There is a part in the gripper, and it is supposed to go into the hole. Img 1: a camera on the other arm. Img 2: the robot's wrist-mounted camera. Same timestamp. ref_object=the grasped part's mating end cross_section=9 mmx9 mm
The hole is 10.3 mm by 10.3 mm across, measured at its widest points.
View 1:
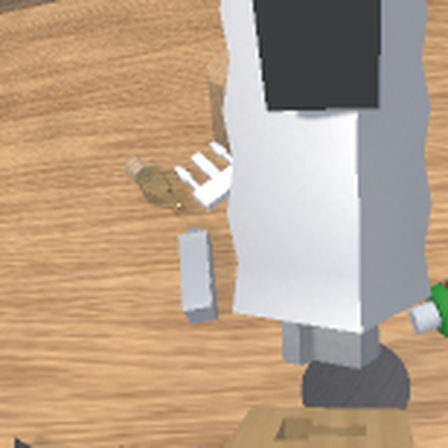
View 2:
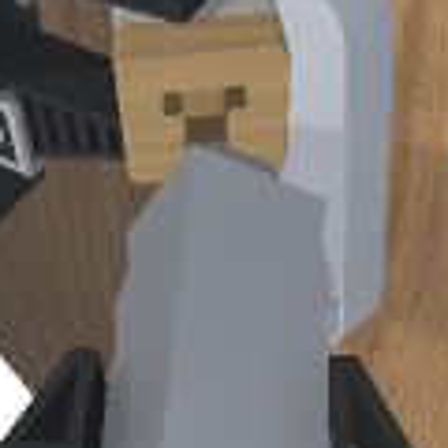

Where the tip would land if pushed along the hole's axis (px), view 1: (336, 425)
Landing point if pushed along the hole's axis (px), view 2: (219, 128)

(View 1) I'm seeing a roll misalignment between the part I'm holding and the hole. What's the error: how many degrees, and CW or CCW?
30° CW

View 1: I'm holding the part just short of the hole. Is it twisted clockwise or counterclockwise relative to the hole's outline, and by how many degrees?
Clockwise, 30 degrees.
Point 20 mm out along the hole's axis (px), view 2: (225, 246)
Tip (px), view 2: (227, 175)
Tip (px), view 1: (336, 357)
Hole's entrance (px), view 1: (323, 428)
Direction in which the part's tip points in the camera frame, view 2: [0.05, -0.65, 0.75]
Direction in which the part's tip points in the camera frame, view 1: [0.03, 0.97, 0.23]

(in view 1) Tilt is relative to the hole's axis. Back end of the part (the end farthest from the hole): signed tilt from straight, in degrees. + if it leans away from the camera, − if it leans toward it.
-9°

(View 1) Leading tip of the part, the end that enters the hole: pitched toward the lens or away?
Away

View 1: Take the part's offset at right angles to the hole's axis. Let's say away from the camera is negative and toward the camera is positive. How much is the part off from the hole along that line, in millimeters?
-2 mm

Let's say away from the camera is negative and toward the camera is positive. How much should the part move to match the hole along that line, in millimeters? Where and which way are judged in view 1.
+2 mm
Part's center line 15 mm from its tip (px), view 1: (333, 230)
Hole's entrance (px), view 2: (205, 120)
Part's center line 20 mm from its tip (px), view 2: (219, 314)
